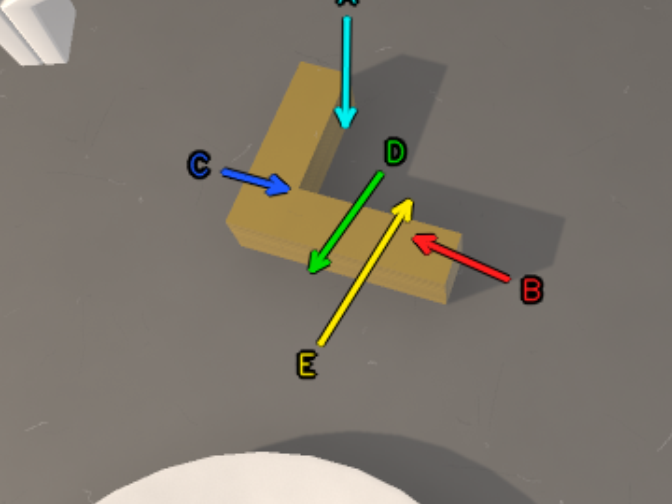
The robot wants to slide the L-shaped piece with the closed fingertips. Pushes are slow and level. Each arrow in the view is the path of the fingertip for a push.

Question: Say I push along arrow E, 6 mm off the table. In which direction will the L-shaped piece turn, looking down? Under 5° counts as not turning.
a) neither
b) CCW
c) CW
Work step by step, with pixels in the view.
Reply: The push goes from [320, 343] to [409, 202].
In the view, it goes mostly up.
The center of mass is at [330, 198]. Projected to the push's height, it's at [333, 206].
The push's line passes right of the center of mass.
Pushing up, right of the center of mass, turns it counterclockwise.
Answer: b
